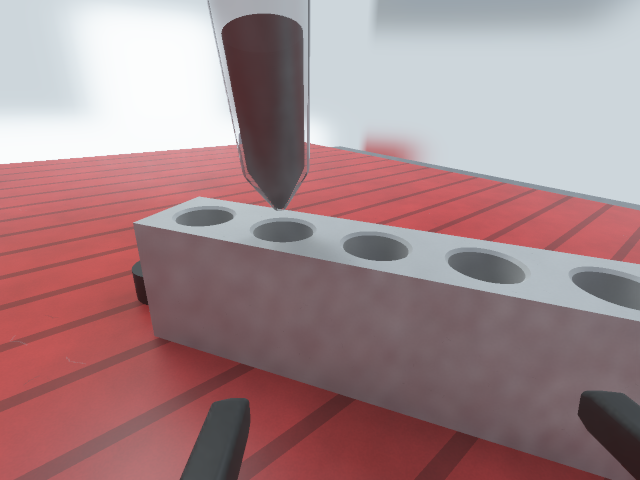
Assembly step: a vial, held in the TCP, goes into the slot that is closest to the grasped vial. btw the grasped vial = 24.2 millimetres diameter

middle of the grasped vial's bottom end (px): (279, 205)
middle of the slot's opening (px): (283, 228)
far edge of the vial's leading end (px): (279, 199)
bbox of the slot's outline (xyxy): [253, 218, 313, 240]
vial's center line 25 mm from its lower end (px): (275, 158)
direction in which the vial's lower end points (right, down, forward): [-0.03, 0.57, 0.82]
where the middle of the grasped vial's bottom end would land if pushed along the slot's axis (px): (280, 229)
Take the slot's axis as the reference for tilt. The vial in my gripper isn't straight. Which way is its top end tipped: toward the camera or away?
Toward the camera.
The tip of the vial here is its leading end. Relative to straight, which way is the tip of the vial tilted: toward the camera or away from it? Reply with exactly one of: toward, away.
away
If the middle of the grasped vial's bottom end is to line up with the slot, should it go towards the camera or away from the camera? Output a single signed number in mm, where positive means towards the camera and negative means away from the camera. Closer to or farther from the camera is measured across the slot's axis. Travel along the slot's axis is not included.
-1.1
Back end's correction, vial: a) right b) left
a
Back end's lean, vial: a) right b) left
b
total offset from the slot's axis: 1.8 mm
